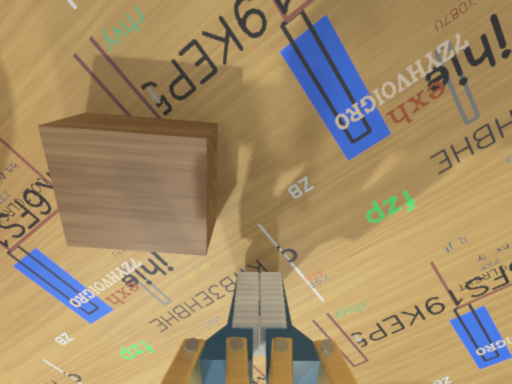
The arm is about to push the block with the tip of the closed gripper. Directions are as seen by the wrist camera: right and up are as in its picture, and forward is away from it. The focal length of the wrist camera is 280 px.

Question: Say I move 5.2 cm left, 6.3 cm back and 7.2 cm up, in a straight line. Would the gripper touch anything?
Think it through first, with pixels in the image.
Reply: Path of the gripper's tip: (259, 285) to (48, 74)
Height above the table: 0.8 cm to 3.7 cm
After 2.7 cm, a finger hits the block at (206, 254).
Answer: Yes
